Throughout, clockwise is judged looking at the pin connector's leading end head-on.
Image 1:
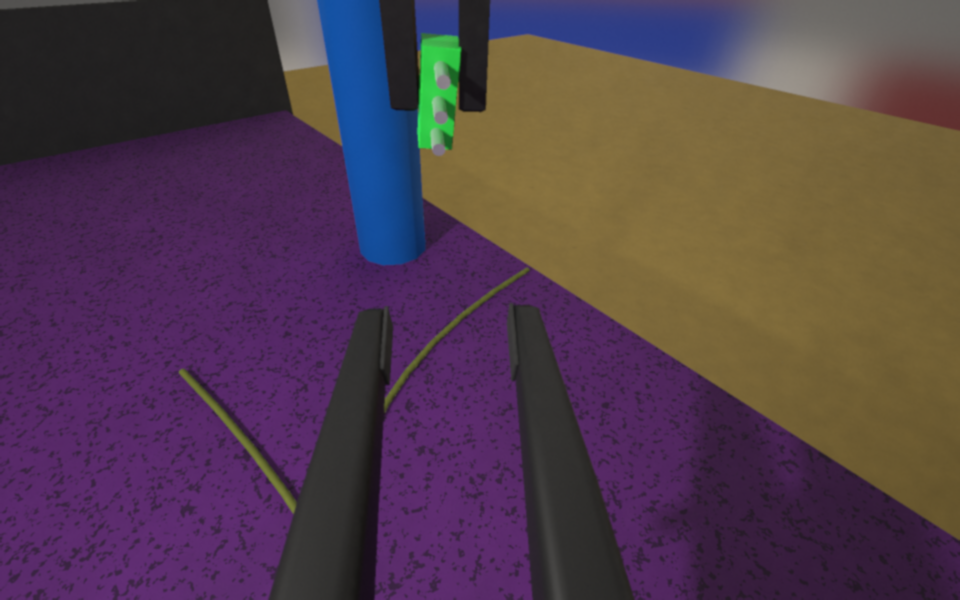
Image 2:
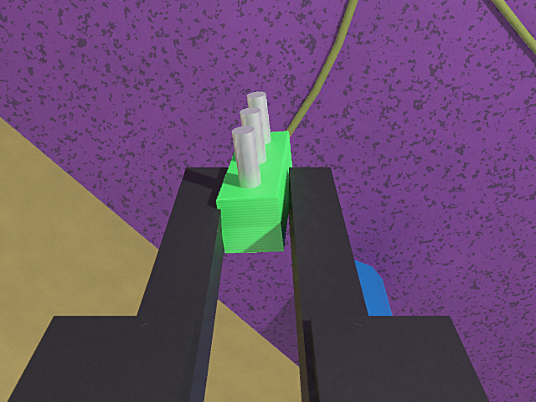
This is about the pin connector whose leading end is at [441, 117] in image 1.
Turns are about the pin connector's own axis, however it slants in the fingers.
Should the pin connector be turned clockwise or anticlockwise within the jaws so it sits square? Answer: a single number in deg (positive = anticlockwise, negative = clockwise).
5

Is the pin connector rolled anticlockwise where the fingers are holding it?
no
